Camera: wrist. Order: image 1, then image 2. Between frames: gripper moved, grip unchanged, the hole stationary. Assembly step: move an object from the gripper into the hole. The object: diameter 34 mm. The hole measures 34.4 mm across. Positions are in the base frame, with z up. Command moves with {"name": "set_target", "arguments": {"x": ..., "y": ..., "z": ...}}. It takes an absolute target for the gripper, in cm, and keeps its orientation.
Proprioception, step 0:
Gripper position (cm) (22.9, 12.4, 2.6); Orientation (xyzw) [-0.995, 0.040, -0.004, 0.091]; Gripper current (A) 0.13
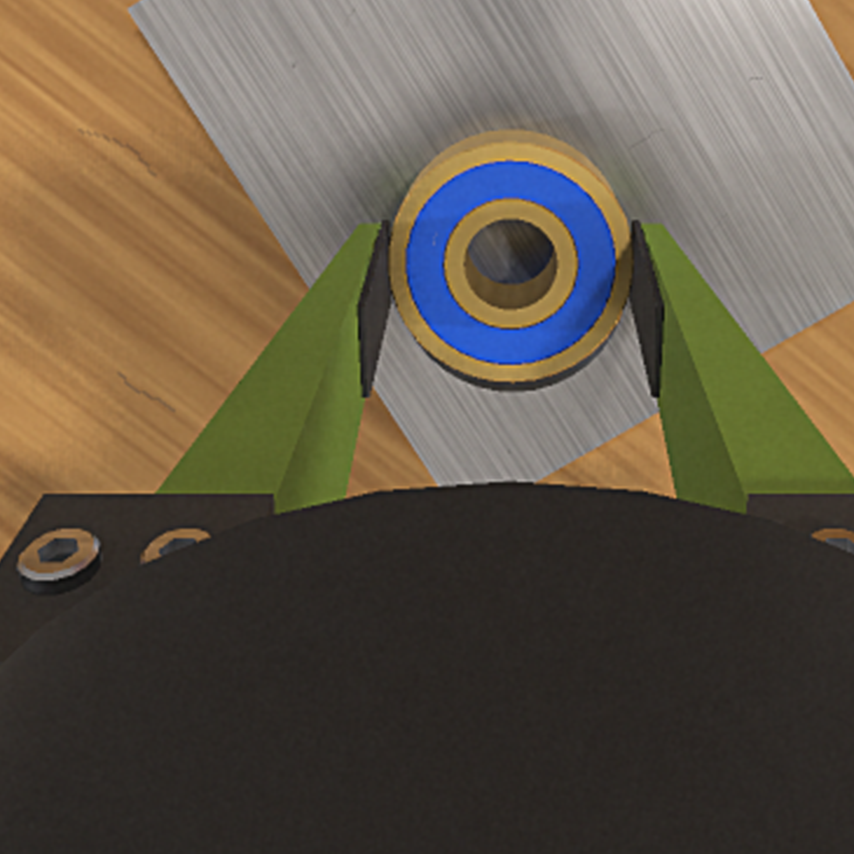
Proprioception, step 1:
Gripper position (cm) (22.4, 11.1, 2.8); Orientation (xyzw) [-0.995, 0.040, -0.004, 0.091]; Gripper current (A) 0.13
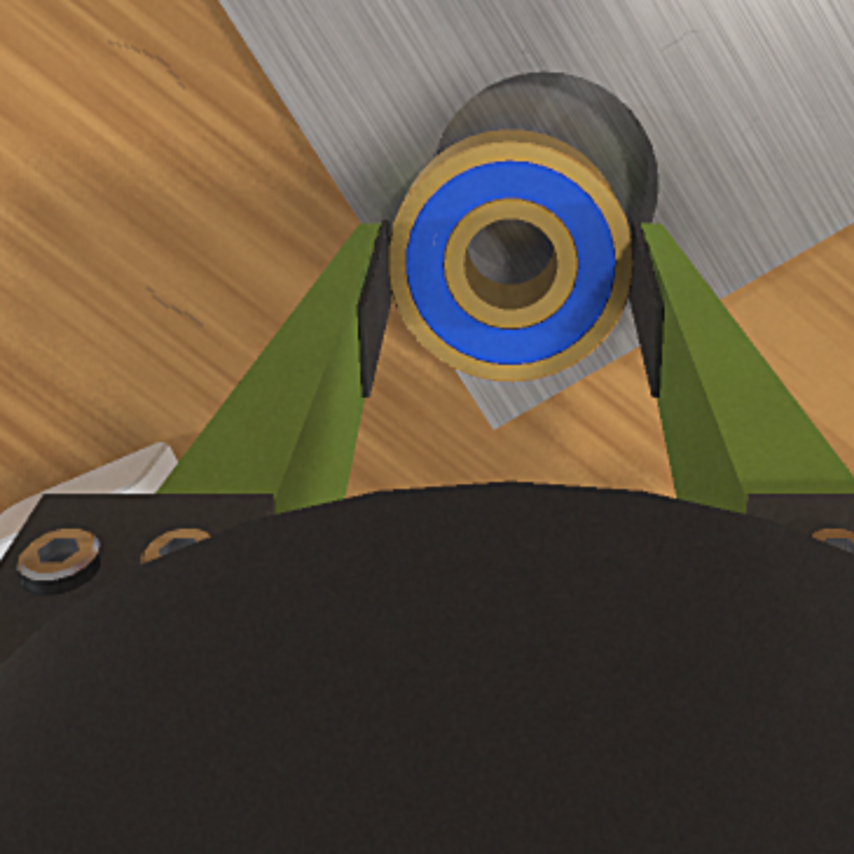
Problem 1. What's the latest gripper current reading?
0.13 A

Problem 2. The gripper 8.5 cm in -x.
{"name": "set_target", "arguments": {"x": 13.9, "y": 11.1, "z": 2.8}}
